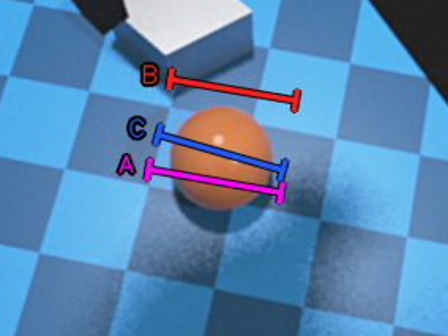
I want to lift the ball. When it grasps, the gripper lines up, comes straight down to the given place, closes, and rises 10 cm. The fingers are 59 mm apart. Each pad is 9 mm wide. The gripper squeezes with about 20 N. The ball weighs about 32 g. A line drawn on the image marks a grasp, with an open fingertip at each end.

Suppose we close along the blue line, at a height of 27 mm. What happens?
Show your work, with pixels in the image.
Open fingertips: (158, 134) and (282, 170)
Way in: clear.
The fingers overlap it by 20 mm from their tips.
Width at the pads: 45 mm
Once gripped, the pads press on it about 10° from head-on.
Weight: about 32 g
Center of mass: (221, 157), 2 mm horizontally from the middle of where it's gripped
The pads can hold that.
Answer: It's held firmly, and lifts cleanly.
